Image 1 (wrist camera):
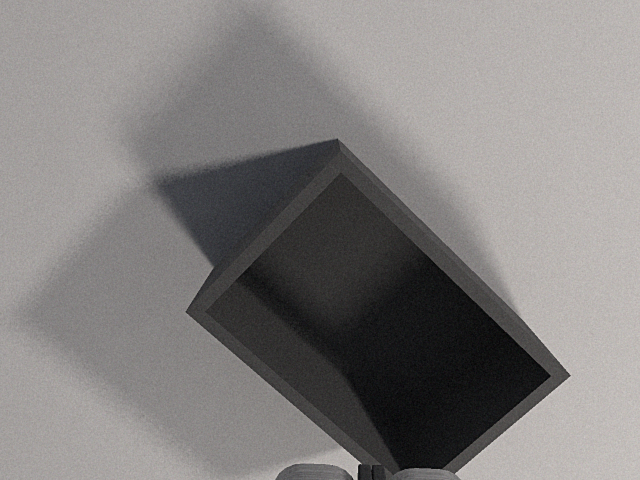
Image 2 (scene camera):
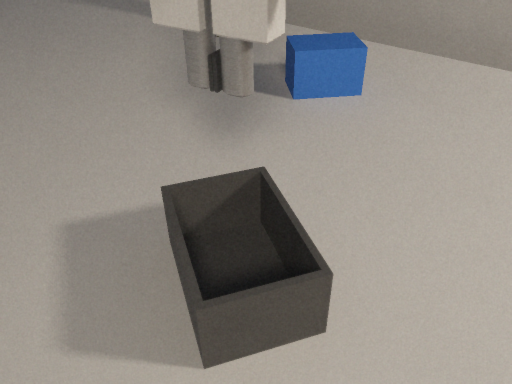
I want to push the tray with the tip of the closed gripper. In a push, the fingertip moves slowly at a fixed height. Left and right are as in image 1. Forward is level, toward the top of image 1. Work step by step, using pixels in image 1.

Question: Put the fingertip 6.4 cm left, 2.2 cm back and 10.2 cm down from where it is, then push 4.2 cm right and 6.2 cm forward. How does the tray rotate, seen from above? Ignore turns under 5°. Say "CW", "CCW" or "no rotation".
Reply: Center of mass: [373, 311]
Path: [162, 347] to [280, 169]
Looking along the push, its line passes 5.1 cm left of the center of mass.
Pushing on the left turns it clockwise.
Answer: CW
